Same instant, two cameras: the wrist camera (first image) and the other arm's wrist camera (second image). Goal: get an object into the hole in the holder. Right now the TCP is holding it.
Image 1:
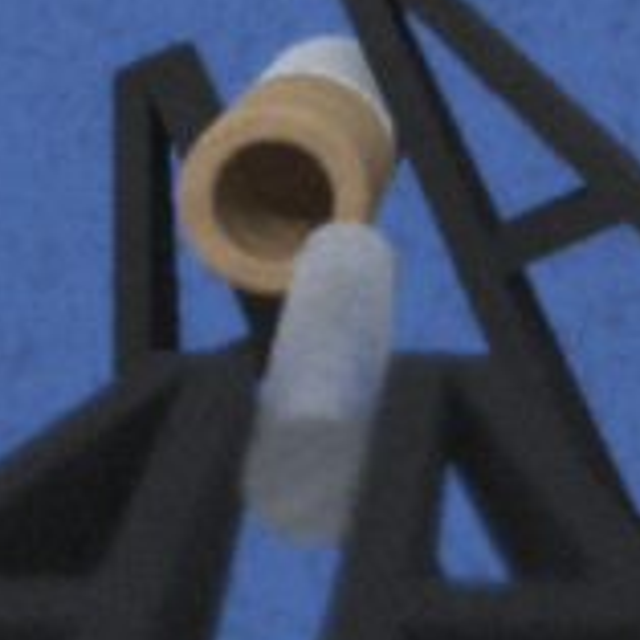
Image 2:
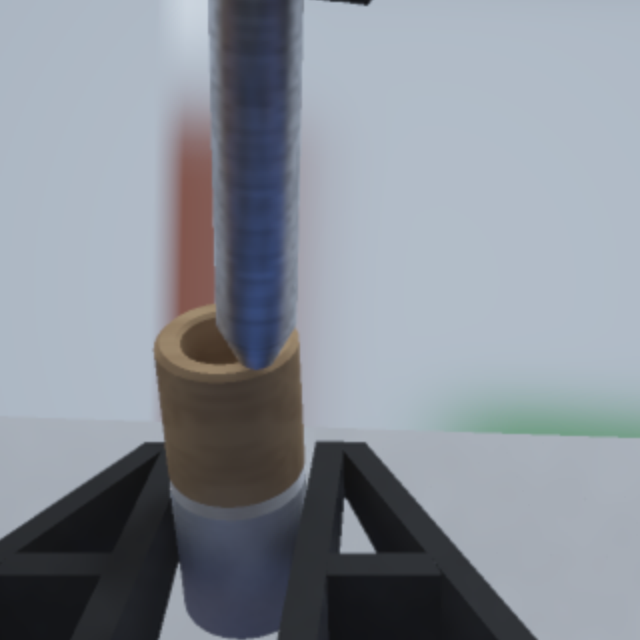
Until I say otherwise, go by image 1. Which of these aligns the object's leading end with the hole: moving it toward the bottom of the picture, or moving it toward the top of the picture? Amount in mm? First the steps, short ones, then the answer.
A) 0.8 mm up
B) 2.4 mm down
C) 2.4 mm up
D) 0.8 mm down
Tip at (348, 255), hole at (272, 202)
Gap along the axis ≈ 0.8 mm
Pushed straight in, it lands at (350, 251)
Its miss has a component of 48.1 px toward the bottom of the picture
Scale that way ≈ 19.91 px/mm
Offset = 48.1 / 19.91 = 2.4 mm
Answer: C
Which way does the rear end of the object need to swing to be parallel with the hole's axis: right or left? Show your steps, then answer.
Tip at (348, 255)
30 mm back along its center line: (312, 476)
If it were straight, that would be at (243, 455)
The difference has a component of 68.0 px right
At about 27.38 px/mm, that's 68.0 / 27.38 = 2.5 mm
Its rear end leans asin(2.5 / 30) = 5° that way, so its tip points left
Answer: left
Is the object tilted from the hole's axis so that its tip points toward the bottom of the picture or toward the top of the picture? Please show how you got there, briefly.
Tip at (348, 255)
30 mm back along its center line: (312, 476)
If it were straight, that would be at (243, 455)
The difference has a component of 21.9 px toward the bottom of the picture
At about 26.58 px/mm, that's 21.9 / 26.58 = 0.8 mm
Its rear end leans asin(0.8 / 30) = 2° that way, so its tip points toward the top of the picture
Answer: up
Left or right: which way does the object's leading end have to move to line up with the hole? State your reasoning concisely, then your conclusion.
Tip at (348, 255), hole at (272, 202)
Gap along the axis ≈ 0.8 mm
Pushed straight in, it lands at (350, 251)
Its miss has a component of 77.9 px right
Scale that way ≈ 20.27 px/mm
Offset = 77.9 / 20.27 = 3.8 mm
Answer: left
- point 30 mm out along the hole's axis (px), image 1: (141, 383)
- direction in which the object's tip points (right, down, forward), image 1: [-0.07, -0.14, 0.99]
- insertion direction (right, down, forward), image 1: [0.02, -0.12, 0.99]
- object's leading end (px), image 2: (256, 358)
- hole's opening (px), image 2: (226, 336)
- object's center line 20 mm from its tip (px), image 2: (255, 59)
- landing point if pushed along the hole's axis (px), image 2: (257, 369)
